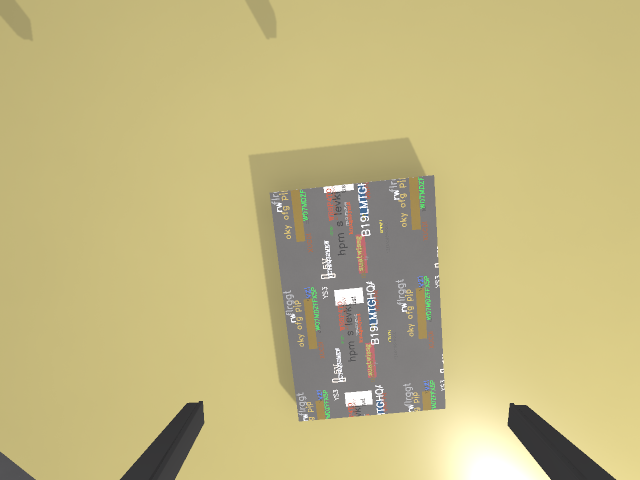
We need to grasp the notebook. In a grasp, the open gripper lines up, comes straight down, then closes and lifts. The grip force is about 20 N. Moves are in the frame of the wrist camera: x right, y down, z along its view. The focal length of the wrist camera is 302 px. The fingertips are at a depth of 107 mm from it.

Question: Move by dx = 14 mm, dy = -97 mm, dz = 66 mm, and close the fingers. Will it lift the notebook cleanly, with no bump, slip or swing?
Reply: No.

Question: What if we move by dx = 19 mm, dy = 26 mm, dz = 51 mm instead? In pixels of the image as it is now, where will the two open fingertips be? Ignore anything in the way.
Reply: (277, 406) and (483, 407)

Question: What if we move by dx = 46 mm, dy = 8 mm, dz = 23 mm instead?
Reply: (331, 400) and (582, 401)

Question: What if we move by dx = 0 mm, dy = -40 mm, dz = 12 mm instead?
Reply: (215, 292) and (488, 293)

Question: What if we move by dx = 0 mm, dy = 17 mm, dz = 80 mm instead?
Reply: (253, 365) and (427, 366)

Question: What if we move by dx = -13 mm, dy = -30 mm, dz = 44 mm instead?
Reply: (211, 302) and (427, 302)

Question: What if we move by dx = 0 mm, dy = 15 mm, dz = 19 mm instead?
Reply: (221, 422) and (479, 424)

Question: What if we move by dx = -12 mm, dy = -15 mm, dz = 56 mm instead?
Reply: (221, 326) and (421, 327)

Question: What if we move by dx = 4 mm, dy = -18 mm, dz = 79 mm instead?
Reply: (259, 309) and (434, 310)
